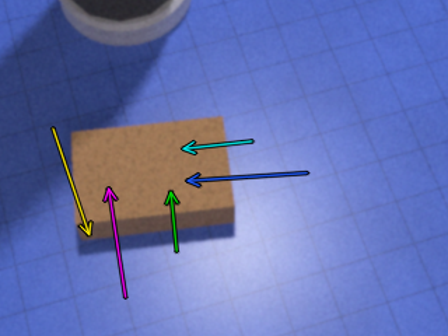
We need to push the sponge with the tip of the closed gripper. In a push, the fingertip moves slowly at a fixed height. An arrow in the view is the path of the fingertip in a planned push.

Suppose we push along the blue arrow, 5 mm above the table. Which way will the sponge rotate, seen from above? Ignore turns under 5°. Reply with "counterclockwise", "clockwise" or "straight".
straight
